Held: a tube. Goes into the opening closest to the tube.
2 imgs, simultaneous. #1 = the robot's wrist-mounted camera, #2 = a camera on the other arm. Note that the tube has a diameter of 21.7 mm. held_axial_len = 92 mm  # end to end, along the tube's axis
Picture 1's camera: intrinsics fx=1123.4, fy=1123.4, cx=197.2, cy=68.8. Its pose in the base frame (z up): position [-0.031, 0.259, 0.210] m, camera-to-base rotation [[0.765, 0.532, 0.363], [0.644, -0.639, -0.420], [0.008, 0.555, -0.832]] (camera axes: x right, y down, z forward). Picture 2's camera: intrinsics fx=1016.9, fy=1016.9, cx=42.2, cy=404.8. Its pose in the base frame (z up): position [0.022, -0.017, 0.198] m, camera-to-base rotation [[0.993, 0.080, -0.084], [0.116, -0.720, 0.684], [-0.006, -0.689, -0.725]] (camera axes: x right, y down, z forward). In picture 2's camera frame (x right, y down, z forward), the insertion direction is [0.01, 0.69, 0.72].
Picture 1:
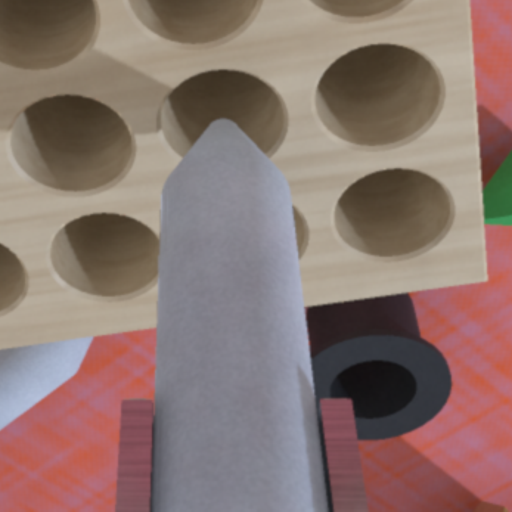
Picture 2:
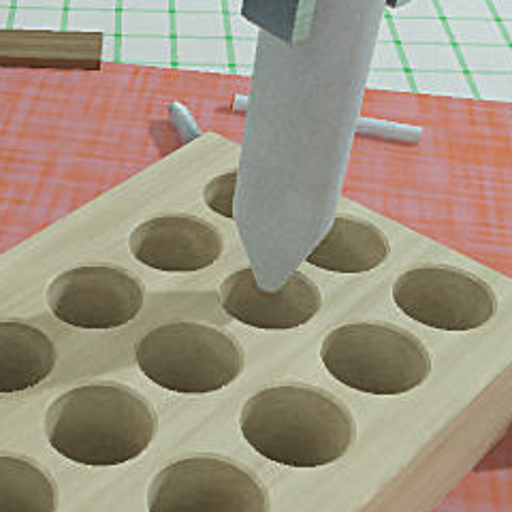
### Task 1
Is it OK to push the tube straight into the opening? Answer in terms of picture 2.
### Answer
Yes. It's lined up and straight, so push it straight in.
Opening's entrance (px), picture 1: (222, 123)
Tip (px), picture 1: (222, 130)
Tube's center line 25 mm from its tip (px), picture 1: (226, 222)
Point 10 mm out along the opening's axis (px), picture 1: (224, 157)
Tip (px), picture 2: (269, 284)
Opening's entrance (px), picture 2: (268, 294)
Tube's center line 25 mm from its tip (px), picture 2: (286, 193)
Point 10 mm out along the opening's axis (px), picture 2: (275, 260)
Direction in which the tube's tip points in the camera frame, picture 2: [0.01, 0.69, 0.72]
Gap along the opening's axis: 2.9 mm
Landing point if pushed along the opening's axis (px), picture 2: (267, 293)
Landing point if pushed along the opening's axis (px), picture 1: (222, 121)
